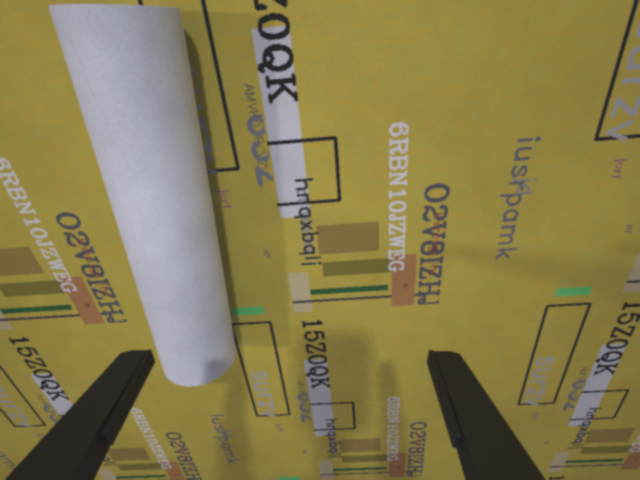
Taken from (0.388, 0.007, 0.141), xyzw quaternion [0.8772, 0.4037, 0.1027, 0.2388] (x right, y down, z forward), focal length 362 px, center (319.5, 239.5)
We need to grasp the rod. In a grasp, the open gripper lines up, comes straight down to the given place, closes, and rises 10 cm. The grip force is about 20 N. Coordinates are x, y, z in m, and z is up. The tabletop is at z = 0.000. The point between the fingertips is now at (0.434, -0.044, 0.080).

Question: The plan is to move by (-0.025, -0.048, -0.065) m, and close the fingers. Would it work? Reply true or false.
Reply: true
